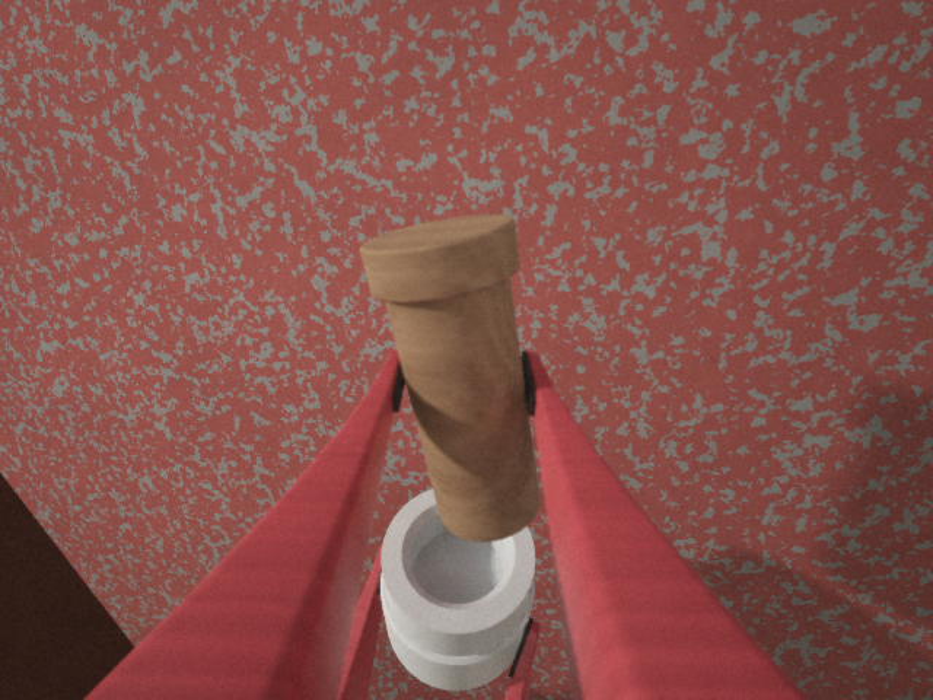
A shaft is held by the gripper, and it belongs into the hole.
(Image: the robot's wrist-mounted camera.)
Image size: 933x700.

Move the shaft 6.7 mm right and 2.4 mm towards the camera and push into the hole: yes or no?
No. That move goes the wrong way. Swing the shaft's back end 12 degrees right and 14 degrees towards the camera, pivoting on its tip. Shift the shaft 6.7 mm left and 2.4 mm towards the camera. Then slide it straight in.
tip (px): (489, 501)
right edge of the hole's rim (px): (507, 552)
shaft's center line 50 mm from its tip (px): (449, 296)
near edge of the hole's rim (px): (454, 600)
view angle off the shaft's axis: 48 degrees
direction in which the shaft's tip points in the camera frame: [0.17, 0.90, 0.40]
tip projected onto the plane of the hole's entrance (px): (485, 542)
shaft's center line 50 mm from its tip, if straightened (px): (505, 324)
